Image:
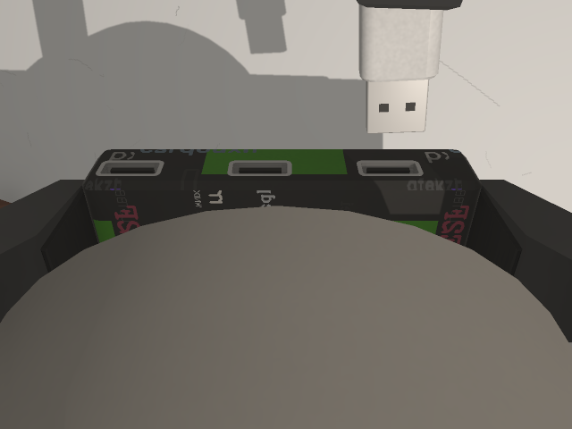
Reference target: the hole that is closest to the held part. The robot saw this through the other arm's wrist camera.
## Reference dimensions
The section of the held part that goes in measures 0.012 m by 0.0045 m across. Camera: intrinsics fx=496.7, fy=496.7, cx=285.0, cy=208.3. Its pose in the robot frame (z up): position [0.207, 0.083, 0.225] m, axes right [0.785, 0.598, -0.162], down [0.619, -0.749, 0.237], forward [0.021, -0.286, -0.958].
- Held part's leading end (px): [394, 128]
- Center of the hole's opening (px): [389, 168]
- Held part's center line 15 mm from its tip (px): [397, 58]
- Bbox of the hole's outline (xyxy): [360, 162, 419, 173]
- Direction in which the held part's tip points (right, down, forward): [0.08, 0.84, 0.54]
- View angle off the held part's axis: 66.1 degrees
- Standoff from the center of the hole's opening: 9.7 mm
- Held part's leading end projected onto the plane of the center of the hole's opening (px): [389, 168]
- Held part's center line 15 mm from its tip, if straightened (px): [404, 59]
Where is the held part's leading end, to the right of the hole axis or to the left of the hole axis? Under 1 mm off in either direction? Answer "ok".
ok
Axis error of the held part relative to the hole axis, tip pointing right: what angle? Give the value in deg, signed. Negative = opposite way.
5.1
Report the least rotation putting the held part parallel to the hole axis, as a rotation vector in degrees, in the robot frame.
[1, 3, -5]
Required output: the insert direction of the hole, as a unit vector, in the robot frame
[0.52, -0.78, -0.36]
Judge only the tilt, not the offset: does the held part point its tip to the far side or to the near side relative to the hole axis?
Near side
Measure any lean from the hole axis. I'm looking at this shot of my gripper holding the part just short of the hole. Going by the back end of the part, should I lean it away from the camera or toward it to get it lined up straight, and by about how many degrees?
Toward the camera, 1.7°
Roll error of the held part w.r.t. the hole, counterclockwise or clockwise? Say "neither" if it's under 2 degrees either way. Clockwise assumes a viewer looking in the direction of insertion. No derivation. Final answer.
Clockwise
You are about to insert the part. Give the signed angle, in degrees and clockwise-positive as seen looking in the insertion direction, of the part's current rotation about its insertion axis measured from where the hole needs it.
+4.6°
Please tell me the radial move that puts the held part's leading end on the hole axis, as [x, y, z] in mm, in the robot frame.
[0.0, 0.0, 0.0]
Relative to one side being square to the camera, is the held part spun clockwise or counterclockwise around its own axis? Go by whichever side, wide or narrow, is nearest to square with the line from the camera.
Counterclockwise
